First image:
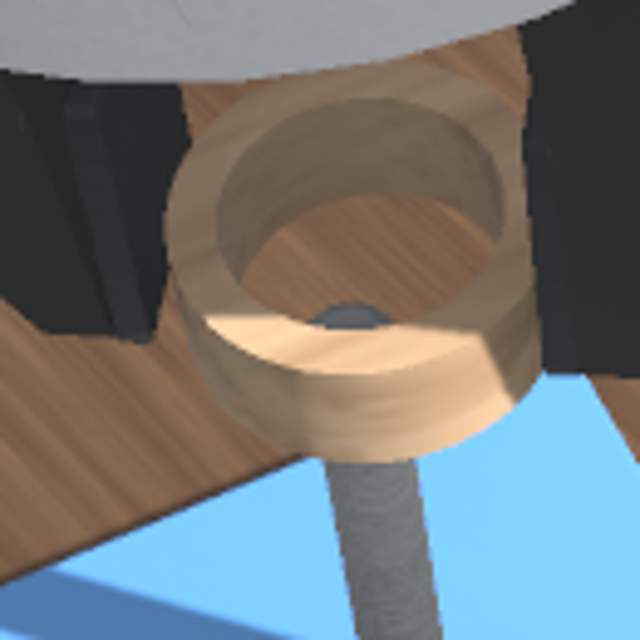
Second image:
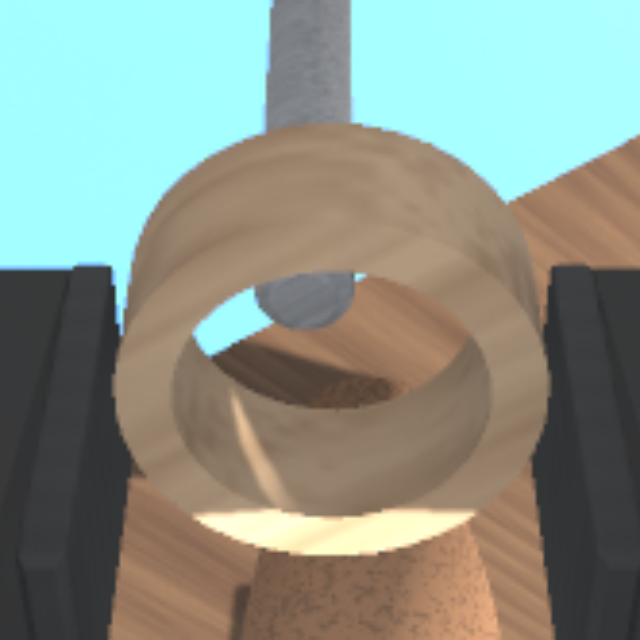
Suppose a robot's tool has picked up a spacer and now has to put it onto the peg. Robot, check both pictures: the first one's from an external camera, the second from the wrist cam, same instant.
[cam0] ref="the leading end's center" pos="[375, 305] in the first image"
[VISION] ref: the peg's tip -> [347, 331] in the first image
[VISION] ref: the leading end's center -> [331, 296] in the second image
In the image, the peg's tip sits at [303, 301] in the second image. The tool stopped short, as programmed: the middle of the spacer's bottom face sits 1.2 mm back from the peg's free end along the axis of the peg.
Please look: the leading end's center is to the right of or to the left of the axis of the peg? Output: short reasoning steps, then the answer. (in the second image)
Leading end at [331, 296], peg at [303, 301]
Gap along the axis ≈ 1.2 mm
Pushed straight on, it lands at [331, 284]
Its miss has a component of 27.6 px right
Scale that way ≈ 16.01 px/mm
Offset = 27.6 / 16.01 = 1.7 mm
Answer: Right
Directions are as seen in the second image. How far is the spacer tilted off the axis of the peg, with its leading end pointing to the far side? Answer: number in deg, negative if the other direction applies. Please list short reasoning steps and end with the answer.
Leading end at [331, 296]
10 mm back along its center line: [331, 400]
If it were straight, that would be at [331, 400]
The difference has a component of 0.0 px to the near side
At about 13.38 px/mm, that's 0.0 / 13.38 = 0.0 mm
Its tail end leans asin(0.0 / 10) = 0° that way
Answer: 0
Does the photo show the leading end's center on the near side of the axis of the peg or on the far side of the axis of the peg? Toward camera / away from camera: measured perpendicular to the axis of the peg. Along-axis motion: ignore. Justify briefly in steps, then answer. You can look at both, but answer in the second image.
The second image: leading end at [331, 296], peg at [303, 301]
The first image: leading end at [375, 305], peg at [347, 331]
Let g be the gap along the axis, d the offset away from the second image's camera, and s the offset to the right in the second image
s ≈ 1.7 mm
In the second image it looks -0.4 mm out along the axis: 0.6 g + 0.8 d - 0.01 s = -0.4
In the first image it looks 1.4 mm out along the axis: 0.58 g - 0.77 d - 0.25 s = 1.4
Solving: g = 1.3 mm, d = -1.4 mm
Answer: Near side
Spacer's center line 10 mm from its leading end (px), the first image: [360, 212]
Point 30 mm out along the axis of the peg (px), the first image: [296, 36]
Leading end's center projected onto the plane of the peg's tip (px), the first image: [376, 316]
